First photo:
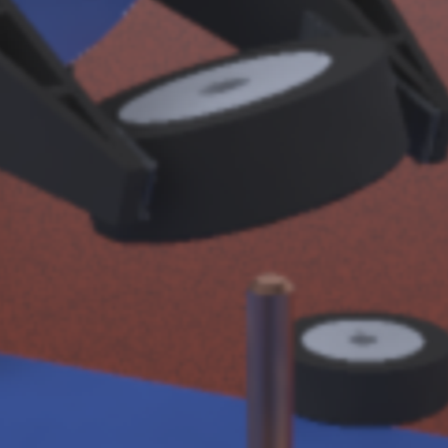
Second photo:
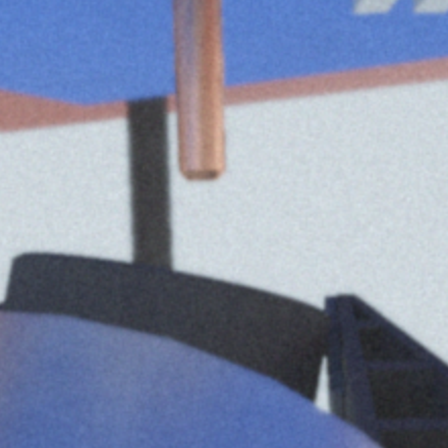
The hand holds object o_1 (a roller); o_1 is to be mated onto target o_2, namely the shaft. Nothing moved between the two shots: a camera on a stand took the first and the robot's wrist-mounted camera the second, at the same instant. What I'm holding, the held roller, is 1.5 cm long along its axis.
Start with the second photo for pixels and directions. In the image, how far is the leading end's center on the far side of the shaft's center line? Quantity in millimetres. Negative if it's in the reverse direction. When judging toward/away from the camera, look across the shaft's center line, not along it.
2.3

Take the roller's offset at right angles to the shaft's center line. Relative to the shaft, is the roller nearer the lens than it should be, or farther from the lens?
Farther

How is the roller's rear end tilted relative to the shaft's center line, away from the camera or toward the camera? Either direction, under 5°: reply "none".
toward

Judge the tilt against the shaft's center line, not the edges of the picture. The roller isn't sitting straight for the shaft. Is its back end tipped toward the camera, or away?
Toward

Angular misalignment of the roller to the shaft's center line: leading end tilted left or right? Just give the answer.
right
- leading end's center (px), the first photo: (251, 188)
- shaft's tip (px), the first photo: (270, 279)
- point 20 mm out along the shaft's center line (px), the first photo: (271, 145)
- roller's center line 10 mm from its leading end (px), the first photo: (233, 120)
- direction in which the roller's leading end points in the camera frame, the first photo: [0.25, 0.92, 0.28]
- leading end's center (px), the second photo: (174, 287)
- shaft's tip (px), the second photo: (202, 181)
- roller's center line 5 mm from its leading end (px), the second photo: (168, 321)
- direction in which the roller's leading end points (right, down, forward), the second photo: [0.18, -0.98, 0.04]
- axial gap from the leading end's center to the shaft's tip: 14.8 mm
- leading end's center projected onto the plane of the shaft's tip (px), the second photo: (170, 183)
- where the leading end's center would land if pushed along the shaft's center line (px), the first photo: (251, 288)

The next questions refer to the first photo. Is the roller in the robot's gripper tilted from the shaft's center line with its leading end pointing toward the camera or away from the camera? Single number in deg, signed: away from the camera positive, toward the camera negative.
-1

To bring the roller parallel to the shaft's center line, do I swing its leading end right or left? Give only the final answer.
left
